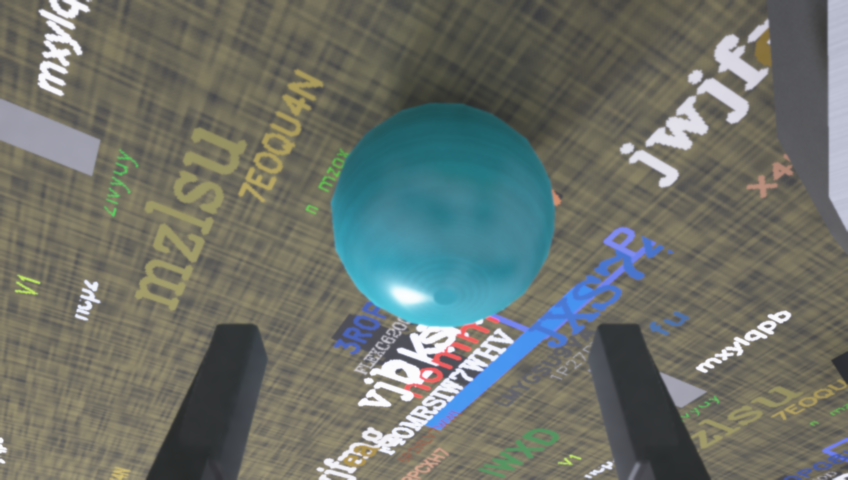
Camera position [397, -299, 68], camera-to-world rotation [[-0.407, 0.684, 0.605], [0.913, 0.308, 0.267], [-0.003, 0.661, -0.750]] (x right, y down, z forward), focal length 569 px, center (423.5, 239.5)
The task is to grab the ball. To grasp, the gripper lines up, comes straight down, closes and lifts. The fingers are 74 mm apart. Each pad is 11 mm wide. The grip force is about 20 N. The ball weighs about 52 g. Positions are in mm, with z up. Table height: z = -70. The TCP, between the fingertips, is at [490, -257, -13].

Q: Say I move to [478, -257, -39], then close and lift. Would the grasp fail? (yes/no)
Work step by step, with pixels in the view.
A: Open fingertips: [297, 228] and [597, 227]
Their height above the table: 31 mm
Way in: clear.
The fingers overlap it by 24 mm from their tips.
Width at the pads: 53 mm
Once gripped, the pads press on it about 10° from head-on.
Weight: about 52 g
Center of mass: [442, 215], 1 mm horizontally from the middle of where it's gripped
The pads can hold that.
Answer: no

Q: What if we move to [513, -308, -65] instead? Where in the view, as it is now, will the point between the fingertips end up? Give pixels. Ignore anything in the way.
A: [238, 199]

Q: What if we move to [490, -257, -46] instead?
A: [427, 245]

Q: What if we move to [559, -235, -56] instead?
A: [405, 372]

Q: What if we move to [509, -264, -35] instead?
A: [374, 309]

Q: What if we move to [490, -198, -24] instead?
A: [627, 366]

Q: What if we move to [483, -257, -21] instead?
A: [440, 293]

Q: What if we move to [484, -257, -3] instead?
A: [440, 361]
